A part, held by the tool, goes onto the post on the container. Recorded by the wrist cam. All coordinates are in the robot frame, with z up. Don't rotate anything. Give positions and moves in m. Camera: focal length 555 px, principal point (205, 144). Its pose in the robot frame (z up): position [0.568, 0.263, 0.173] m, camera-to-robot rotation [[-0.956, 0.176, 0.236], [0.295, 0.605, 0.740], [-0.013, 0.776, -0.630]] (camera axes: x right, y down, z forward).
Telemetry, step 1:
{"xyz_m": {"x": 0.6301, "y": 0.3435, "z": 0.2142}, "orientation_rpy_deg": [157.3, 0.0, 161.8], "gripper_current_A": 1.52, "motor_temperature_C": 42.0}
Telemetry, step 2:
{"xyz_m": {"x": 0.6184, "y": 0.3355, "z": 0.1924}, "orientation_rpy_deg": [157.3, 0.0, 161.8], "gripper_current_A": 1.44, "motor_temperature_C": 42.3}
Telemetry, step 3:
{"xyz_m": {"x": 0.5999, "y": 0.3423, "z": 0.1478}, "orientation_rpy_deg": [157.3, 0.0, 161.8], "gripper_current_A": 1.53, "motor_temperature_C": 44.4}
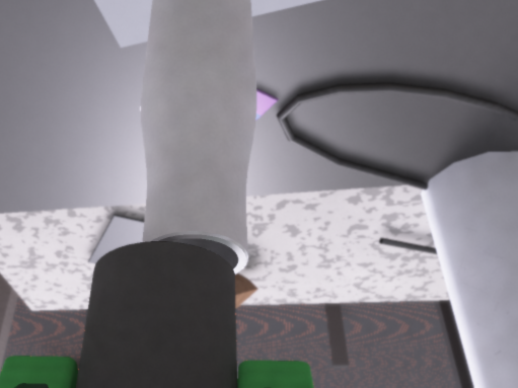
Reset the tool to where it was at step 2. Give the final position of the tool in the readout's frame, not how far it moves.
{"x": 0.6184, "y": 0.3355, "z": 0.1924}
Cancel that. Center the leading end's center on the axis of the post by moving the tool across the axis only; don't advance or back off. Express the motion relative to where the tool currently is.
{"x": -0.0052, "y": -0.0002, "z": 0.0000}
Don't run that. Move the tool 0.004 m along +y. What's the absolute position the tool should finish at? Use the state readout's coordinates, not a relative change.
{"x": 0.5999, "y": 0.3463, "z": 0.1478}
